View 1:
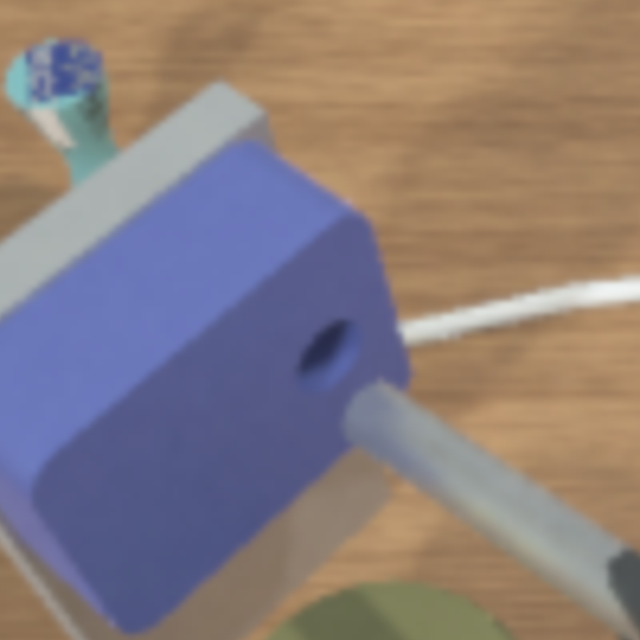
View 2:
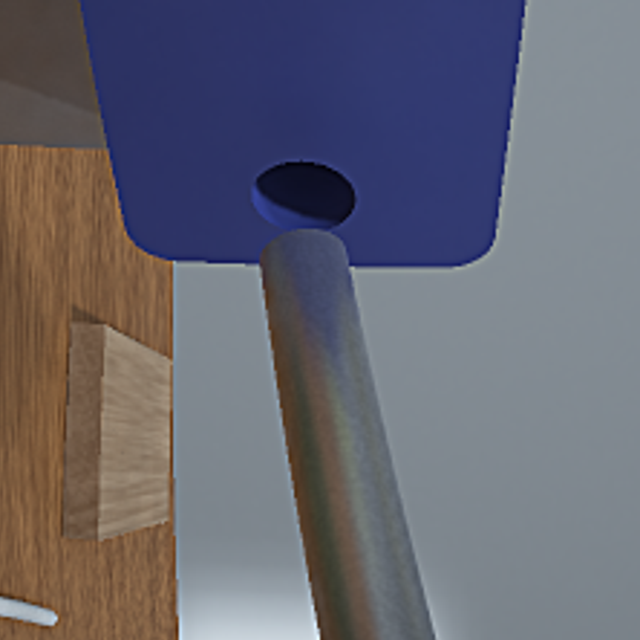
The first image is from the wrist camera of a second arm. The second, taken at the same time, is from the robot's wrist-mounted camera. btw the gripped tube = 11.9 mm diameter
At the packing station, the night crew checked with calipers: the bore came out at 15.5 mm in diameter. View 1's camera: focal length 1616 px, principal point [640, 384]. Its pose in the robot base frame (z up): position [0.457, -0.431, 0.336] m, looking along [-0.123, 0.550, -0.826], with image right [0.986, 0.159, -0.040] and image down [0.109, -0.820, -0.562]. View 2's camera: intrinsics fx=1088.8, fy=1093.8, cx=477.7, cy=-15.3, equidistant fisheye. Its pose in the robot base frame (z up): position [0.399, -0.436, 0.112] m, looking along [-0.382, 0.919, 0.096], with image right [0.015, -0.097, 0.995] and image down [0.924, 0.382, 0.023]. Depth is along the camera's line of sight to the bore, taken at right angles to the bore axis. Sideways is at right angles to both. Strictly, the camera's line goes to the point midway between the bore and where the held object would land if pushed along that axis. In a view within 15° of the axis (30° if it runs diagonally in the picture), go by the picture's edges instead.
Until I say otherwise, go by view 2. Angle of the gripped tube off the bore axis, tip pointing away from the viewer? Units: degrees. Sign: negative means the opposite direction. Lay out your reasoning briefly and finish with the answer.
If it were straight, the gripped tube would be seen about 51° from end-on
It's seen about 49° from end-on
Its tail end leans 51 - 49 = 2° toward the viewer, so its tip points away from the viewer
Answer: 2

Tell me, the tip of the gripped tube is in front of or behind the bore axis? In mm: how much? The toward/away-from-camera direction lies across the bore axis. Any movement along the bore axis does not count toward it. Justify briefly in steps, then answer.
View 2: tip at [303, 258], bore at [303, 198]
View 1: tip at [370, 413], bore at [329, 357]
Let g be the gap along the axis, d the offset away from view 2's camera, and s the offset to the right in view 2
s ≈ 0.5 mm
In view 2 it looks 8.2 mm out along the axis: 0.74 g + 0.68 d = 8.2
In view 1 it looks 3.5 mm across the axis (down is positive): -0.91 d - 0.41 s = 3.5
Solving: g = 14.8 mm, d = -4.1 mm
Answer: 4.1 mm in front
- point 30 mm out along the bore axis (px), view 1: [449, 447]
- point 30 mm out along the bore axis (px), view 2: [292, 367]
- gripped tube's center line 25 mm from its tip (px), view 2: [330, 411]
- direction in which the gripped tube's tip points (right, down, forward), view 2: [-0.24, -0.56, 0.79]
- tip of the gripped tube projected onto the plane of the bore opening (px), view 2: [308, 179]
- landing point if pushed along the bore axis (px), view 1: [312, 368]

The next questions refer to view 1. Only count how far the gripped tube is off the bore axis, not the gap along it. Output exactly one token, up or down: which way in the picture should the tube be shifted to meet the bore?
up

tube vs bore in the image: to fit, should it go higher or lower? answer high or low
high
